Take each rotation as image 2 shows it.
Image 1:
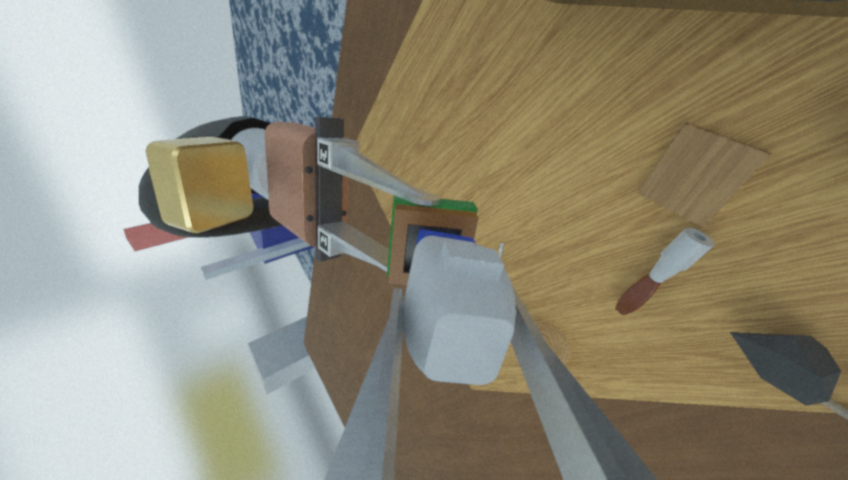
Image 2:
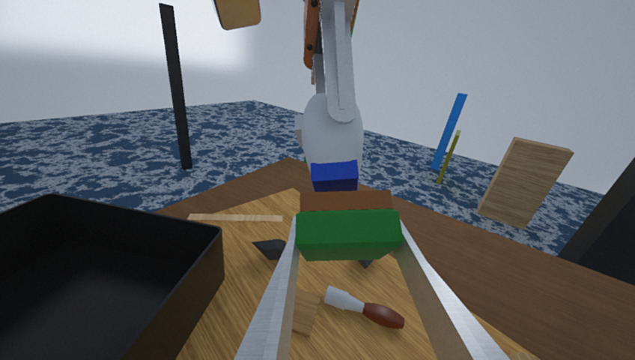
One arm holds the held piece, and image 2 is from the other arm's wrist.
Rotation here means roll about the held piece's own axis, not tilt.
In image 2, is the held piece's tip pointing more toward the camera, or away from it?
Toward
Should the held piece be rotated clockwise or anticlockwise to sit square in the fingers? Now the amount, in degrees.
Clockwise, 13.6 deg
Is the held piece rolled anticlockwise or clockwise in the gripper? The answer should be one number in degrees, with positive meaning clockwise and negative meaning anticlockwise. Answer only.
-13.6
